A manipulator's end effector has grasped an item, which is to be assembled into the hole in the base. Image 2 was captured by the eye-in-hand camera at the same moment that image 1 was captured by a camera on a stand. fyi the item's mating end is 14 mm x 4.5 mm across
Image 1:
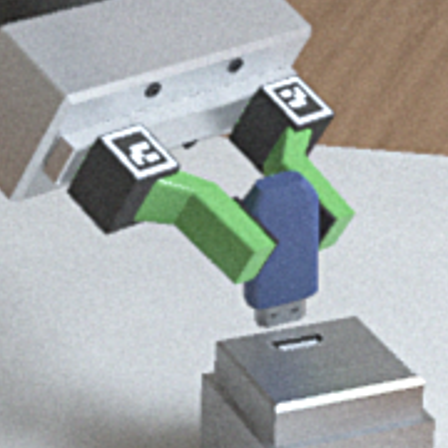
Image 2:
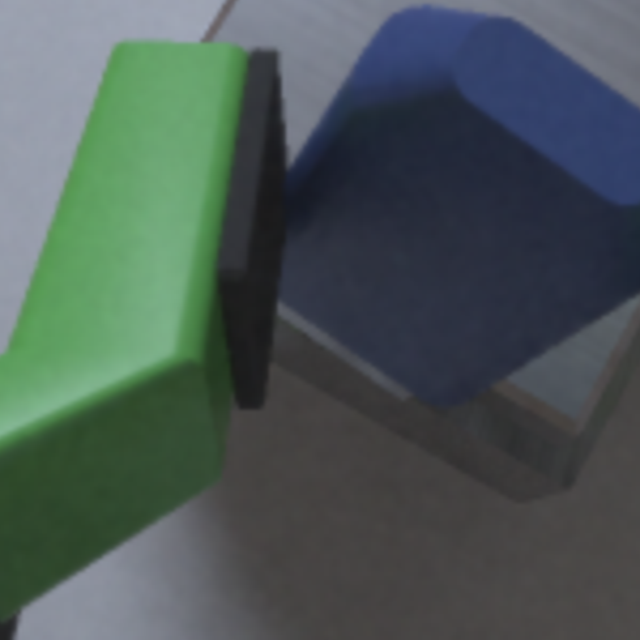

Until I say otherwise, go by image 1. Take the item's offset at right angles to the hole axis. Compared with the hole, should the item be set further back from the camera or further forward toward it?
Further forward
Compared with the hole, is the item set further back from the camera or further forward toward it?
Further back
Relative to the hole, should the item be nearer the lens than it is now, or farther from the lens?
Nearer
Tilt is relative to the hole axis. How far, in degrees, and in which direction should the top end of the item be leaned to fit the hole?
2° to the right
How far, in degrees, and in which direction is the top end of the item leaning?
2° to the left
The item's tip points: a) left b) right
b
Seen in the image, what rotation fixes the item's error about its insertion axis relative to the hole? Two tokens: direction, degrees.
anticlockwise 3
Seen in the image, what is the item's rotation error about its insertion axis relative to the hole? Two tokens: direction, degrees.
clockwise 3
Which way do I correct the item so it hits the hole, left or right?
right
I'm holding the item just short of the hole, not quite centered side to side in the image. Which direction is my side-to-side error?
Leftward.
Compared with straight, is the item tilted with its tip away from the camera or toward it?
It's tilted with its tip away from the camera.
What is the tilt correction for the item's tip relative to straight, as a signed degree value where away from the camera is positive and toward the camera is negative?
-13°
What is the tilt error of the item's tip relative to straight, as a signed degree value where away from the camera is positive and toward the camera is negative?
+13°
